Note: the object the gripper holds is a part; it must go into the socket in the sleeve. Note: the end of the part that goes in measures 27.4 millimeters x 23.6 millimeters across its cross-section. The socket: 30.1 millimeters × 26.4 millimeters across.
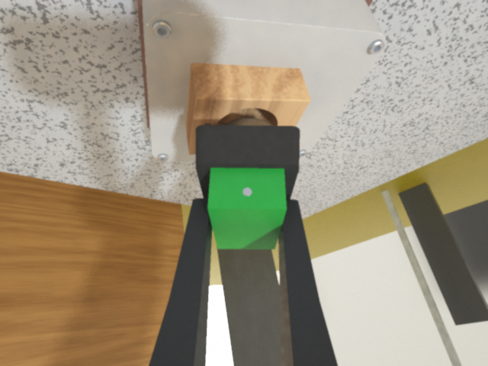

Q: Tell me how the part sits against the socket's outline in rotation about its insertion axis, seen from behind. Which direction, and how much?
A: Counterclockwise, 13 degrees
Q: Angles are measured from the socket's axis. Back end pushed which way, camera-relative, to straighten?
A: Away from the camera.
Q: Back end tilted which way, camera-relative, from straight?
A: Toward the camera.
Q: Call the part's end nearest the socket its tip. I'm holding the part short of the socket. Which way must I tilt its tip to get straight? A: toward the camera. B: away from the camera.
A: A
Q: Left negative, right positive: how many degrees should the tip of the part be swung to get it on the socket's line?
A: -10°
